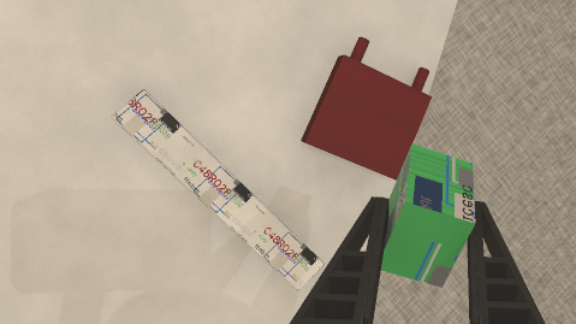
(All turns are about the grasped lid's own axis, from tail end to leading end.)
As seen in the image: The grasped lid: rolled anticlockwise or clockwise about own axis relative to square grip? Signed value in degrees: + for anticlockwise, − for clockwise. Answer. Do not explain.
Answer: -18
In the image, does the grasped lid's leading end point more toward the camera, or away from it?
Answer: away
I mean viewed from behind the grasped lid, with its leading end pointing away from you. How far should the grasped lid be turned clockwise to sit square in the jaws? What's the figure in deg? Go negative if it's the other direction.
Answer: -18
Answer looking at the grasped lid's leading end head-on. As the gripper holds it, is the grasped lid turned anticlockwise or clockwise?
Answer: anticlockwise
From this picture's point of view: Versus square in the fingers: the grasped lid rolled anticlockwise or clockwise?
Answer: clockwise
